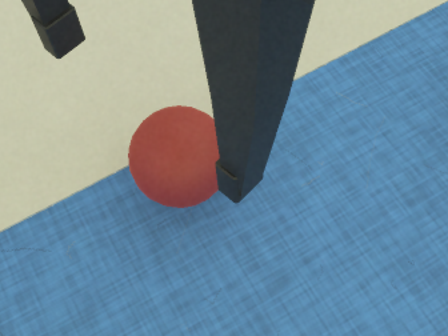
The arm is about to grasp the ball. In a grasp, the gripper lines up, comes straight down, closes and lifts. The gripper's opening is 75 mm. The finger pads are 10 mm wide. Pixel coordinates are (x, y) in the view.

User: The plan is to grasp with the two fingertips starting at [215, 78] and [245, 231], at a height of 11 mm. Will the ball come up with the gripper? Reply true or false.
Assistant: false
